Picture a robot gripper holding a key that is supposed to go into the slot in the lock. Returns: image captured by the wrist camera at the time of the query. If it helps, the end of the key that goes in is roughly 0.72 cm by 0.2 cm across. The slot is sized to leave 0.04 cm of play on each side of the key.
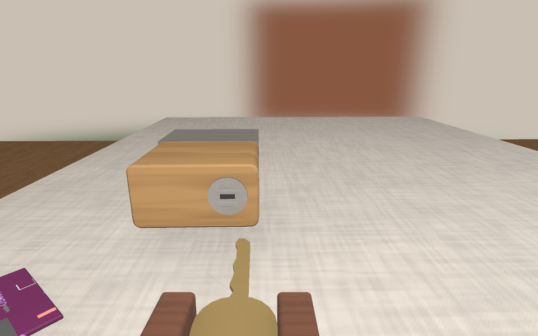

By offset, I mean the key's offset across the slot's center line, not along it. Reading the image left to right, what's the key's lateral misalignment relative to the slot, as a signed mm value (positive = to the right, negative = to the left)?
+10.0 mm
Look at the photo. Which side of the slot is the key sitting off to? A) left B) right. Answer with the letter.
B
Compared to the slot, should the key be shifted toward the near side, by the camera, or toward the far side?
Toward the near side, 1.0 mm.
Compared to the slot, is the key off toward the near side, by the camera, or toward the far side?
Toward the far side, 1.0 mm.
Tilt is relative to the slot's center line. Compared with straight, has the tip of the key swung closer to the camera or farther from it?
closer
